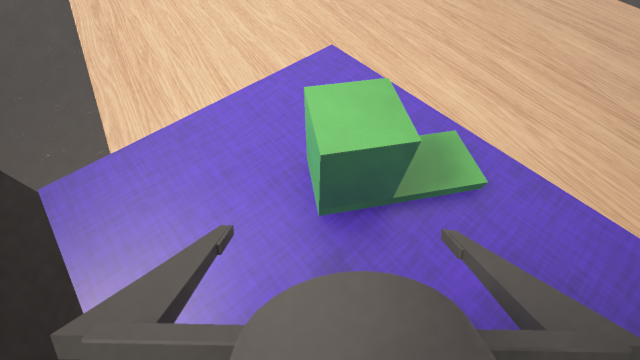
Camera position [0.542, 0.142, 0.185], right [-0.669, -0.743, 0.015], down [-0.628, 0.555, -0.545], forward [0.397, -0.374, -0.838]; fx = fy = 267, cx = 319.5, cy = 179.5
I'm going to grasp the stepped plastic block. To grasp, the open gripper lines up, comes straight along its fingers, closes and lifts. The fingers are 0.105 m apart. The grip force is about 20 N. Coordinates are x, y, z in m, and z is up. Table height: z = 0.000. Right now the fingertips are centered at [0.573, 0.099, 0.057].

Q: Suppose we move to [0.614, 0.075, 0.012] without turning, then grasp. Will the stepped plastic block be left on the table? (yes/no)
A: yes

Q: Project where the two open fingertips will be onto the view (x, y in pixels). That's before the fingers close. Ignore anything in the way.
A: [247, 193] and [388, 196]

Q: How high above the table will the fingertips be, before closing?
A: 0.012 m

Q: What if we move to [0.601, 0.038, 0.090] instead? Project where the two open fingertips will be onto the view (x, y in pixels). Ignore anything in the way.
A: [288, 96] and [487, 100]

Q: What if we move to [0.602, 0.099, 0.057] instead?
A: [205, 193] and [396, 197]

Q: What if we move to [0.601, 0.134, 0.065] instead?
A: [133, 227] and [354, 232]

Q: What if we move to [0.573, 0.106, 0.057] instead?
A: [221, 238] and [432, 242]
